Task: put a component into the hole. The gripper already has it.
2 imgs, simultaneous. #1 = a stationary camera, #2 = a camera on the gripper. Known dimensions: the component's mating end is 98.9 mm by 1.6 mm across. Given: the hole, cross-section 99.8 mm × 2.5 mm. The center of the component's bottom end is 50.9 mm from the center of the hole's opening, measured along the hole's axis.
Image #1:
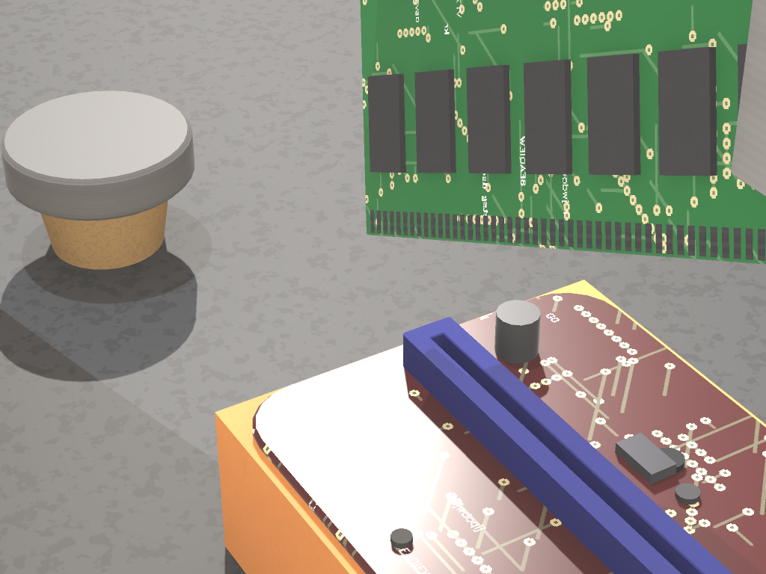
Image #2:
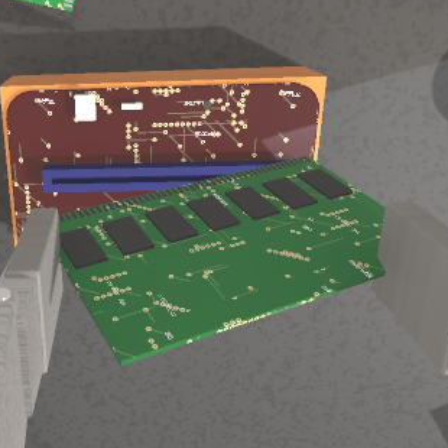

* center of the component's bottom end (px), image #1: [555, 248]
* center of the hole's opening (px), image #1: [610, 496]
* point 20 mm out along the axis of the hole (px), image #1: [619, 394]
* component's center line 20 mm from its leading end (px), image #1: [552, 98]
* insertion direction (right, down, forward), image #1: [0.00, 0.83, 0.56]
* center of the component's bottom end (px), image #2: [183, 186]
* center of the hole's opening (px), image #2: [171, 178]
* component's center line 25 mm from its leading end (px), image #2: [228, 230]
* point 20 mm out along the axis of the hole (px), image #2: [175, 195]
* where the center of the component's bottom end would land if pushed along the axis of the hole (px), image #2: [170, 145]
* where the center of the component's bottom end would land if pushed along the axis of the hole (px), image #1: [537, 531]
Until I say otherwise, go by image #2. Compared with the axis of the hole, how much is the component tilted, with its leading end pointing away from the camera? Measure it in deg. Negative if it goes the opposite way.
-21
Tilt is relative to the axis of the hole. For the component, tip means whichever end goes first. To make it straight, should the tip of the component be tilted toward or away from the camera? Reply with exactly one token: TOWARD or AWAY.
AWAY
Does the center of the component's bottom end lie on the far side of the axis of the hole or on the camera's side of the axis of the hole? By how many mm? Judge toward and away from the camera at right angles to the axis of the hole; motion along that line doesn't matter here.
13.7 mm to the camera's side
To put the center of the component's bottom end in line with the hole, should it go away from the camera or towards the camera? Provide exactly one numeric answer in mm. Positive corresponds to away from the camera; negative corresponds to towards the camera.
13.7
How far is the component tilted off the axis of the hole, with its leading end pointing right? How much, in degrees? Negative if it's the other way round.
-20
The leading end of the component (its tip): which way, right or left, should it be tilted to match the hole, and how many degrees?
Right, 20°
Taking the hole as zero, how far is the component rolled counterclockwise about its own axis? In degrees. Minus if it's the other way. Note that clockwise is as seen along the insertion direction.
0
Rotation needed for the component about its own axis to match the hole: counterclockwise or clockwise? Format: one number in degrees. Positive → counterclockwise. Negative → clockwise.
0
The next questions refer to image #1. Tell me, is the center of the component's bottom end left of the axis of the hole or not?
yes
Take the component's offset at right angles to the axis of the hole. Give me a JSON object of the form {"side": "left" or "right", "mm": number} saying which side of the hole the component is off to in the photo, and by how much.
{"side": "left", "mm": 10.6}
